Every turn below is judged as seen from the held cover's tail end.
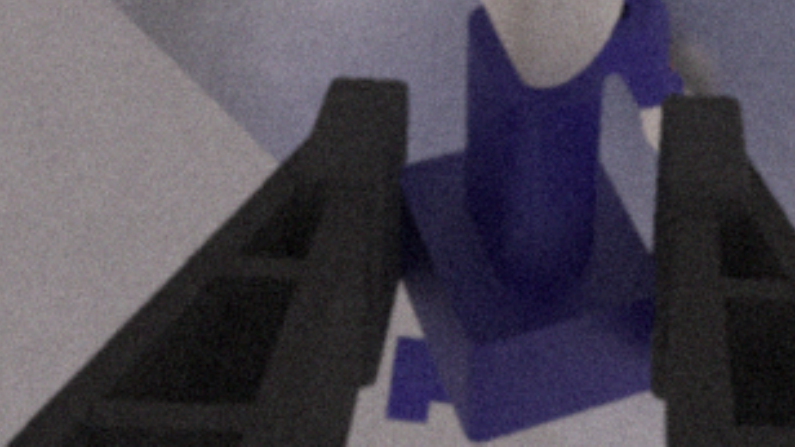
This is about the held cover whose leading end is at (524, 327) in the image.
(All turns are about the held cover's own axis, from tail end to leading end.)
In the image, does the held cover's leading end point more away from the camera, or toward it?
Away
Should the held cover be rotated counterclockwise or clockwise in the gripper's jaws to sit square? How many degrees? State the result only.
24 degrees clockwise
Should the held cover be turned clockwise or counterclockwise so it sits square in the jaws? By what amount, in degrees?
24 degrees clockwise
